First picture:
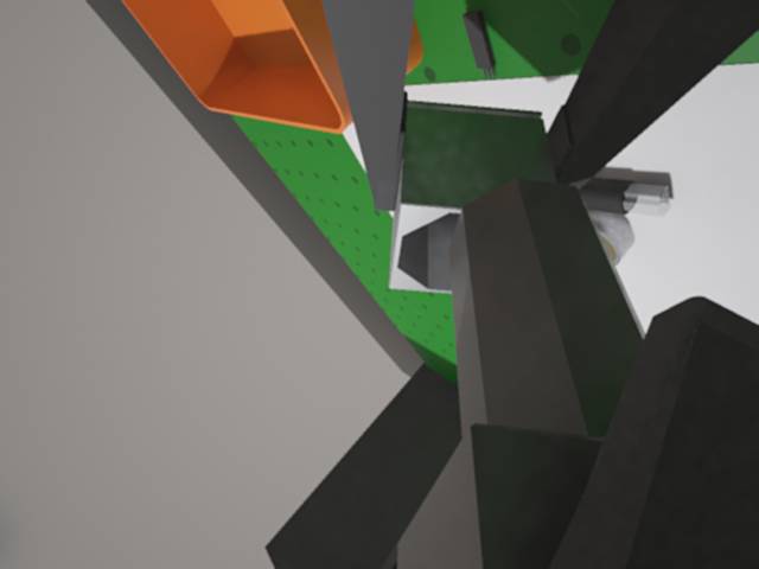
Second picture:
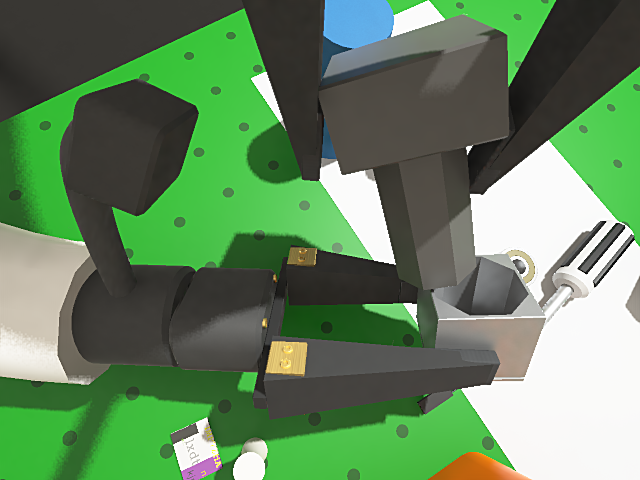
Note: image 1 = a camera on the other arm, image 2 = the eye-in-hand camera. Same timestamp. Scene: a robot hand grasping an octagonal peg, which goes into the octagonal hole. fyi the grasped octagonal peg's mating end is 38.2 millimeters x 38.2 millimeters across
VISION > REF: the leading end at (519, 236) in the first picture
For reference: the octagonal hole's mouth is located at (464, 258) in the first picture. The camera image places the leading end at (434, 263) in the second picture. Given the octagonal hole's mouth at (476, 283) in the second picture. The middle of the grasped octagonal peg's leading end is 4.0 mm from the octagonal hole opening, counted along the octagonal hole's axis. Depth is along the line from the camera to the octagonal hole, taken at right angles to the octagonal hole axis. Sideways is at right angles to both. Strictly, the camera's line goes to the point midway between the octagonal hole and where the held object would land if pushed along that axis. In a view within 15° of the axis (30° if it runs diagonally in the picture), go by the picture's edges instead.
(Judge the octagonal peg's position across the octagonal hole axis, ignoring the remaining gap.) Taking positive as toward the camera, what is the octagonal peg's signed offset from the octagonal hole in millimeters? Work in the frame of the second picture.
-5.4 mm

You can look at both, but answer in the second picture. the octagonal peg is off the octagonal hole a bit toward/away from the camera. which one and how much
away, 5.4 mm

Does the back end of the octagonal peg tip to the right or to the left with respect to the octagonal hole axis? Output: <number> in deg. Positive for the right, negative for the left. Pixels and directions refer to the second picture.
-11

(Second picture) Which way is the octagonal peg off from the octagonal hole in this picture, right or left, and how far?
Left, 21.2 mm

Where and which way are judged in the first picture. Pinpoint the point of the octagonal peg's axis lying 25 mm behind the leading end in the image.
(535, 300)

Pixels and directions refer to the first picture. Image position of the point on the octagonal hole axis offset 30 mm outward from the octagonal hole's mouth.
(468, 341)

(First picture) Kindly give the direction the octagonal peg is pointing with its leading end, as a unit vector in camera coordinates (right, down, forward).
[0.06, -0.73, 0.69]

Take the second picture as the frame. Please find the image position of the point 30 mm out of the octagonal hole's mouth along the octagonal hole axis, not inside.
(485, 233)

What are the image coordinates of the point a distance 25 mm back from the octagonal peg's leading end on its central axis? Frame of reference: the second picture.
(428, 225)

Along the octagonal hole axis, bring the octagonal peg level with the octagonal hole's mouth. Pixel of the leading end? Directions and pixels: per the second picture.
(433, 269)

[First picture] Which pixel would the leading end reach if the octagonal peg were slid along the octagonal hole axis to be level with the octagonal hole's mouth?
(518, 225)
